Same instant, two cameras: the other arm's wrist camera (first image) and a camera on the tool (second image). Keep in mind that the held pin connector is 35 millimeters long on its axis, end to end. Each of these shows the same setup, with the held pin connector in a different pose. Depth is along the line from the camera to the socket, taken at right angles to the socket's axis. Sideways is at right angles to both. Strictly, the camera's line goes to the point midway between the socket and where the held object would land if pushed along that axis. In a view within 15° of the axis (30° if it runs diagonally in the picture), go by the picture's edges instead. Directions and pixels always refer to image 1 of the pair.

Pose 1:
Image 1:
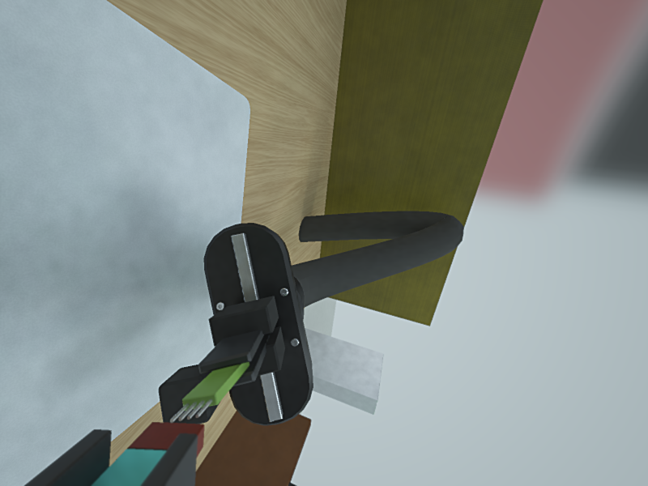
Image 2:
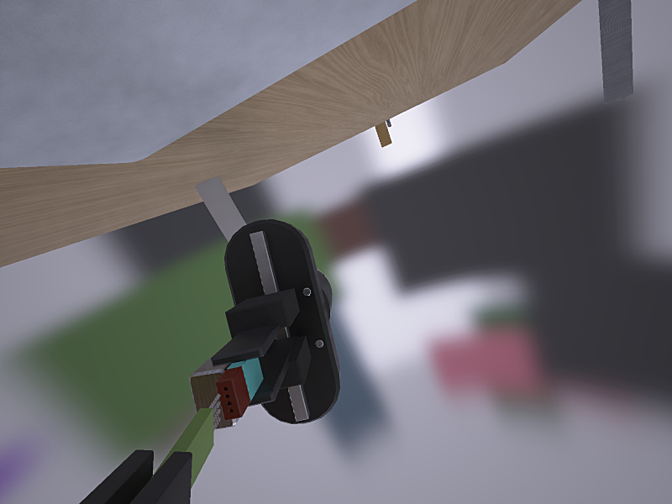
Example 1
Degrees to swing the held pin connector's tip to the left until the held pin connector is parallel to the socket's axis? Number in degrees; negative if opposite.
-4.6
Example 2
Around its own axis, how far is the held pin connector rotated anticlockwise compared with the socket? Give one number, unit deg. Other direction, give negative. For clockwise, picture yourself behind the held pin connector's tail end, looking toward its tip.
-15.2
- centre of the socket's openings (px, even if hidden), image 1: [178, 433]

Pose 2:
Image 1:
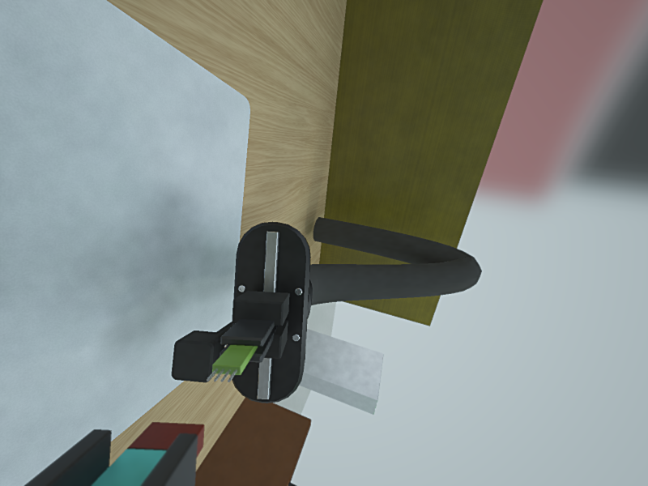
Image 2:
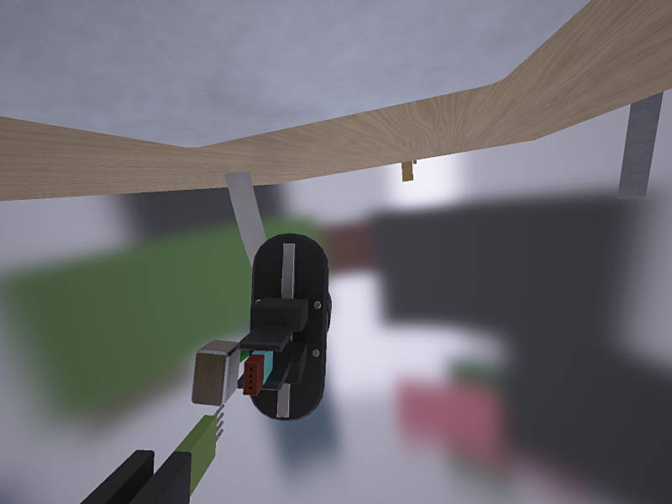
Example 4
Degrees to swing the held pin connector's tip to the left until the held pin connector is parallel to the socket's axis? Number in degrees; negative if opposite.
0.0
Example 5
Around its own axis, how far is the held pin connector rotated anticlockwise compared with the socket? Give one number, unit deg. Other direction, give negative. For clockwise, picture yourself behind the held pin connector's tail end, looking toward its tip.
0.0
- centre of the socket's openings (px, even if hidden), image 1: [178, 433]

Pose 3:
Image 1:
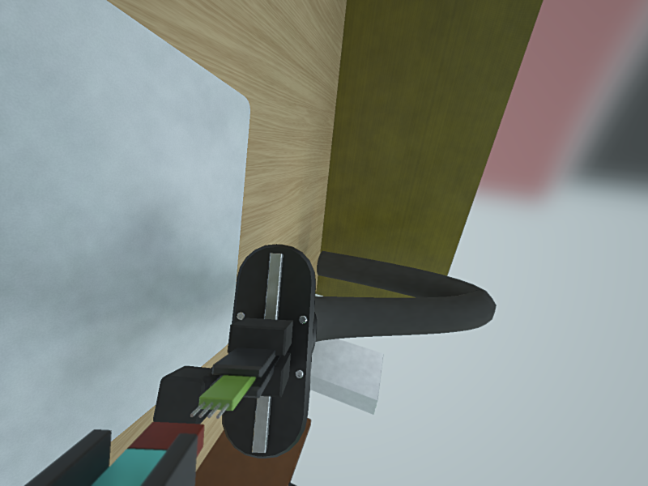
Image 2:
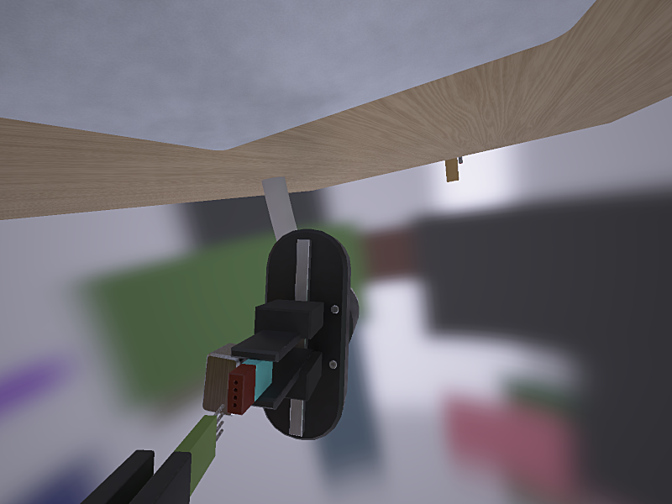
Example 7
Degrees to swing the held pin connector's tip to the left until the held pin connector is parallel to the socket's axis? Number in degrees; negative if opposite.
-6.0
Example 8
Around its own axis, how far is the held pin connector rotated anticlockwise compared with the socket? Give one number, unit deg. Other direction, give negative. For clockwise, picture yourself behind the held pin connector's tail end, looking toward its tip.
0.0
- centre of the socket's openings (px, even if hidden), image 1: [178, 433]

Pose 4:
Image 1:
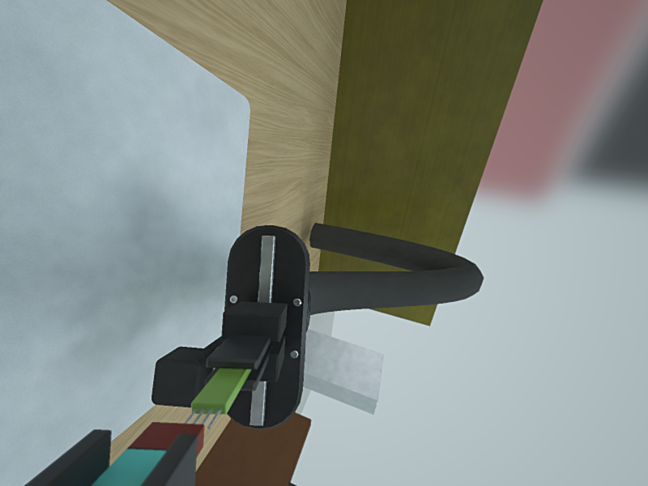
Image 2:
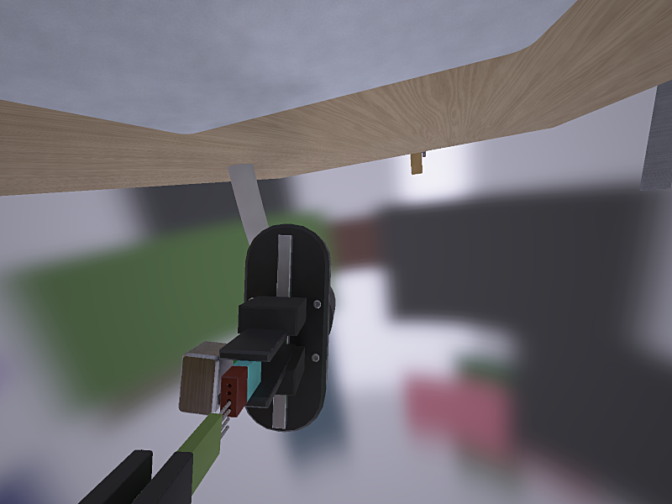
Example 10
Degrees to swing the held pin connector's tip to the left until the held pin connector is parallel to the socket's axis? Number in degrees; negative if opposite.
0.0
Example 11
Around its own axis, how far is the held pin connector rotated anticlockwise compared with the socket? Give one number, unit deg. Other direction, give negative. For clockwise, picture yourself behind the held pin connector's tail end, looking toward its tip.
-3.1
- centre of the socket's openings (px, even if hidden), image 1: [178, 433]

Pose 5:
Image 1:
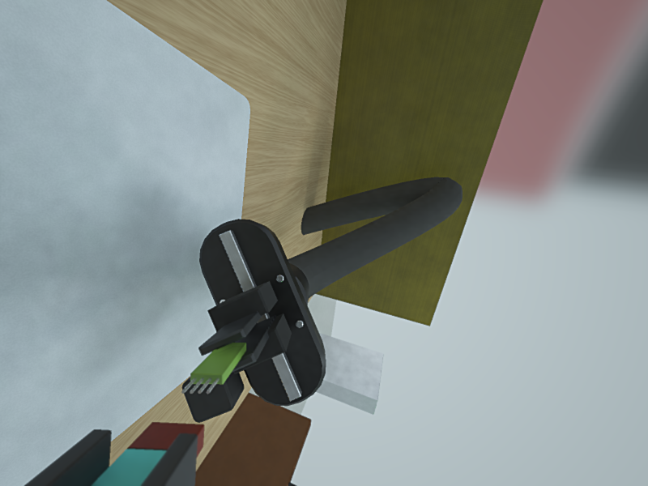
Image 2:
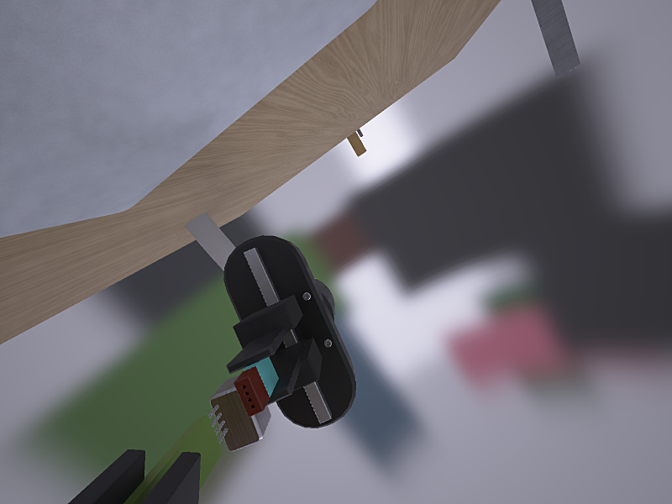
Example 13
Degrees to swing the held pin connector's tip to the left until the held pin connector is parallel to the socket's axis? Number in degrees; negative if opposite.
0.4
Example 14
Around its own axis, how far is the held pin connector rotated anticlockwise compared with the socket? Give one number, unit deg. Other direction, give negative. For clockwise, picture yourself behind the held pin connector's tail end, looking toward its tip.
-1.6
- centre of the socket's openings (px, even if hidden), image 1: [178, 433]

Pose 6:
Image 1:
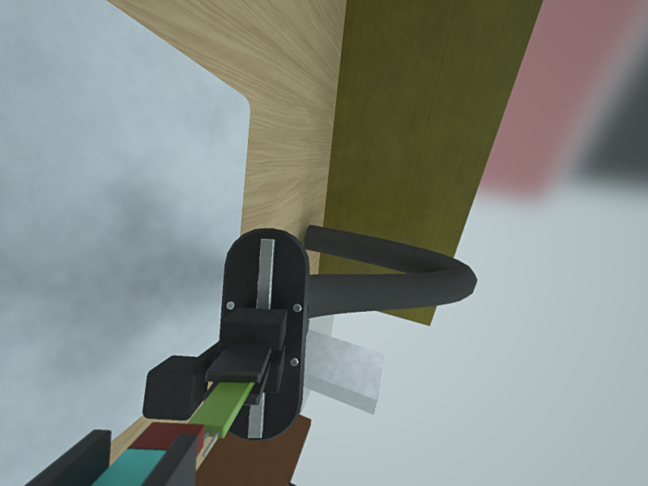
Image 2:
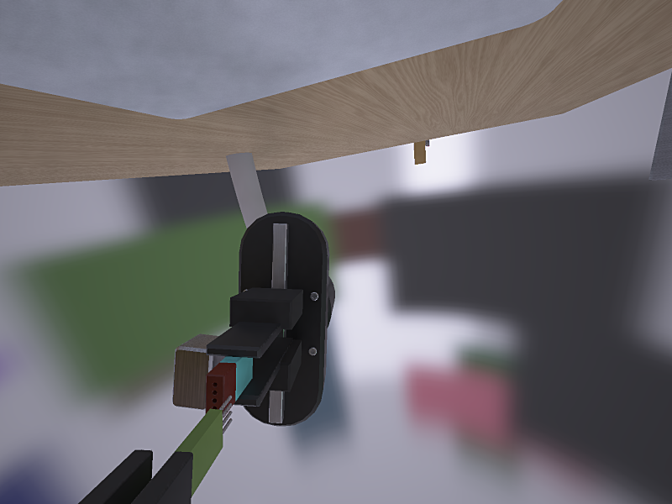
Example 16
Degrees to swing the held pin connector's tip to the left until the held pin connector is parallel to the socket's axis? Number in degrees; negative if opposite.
-2.0
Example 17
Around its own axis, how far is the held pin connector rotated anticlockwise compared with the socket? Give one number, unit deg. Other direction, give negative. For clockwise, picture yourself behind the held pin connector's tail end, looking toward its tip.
0.0
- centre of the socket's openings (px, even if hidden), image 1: [178, 433]
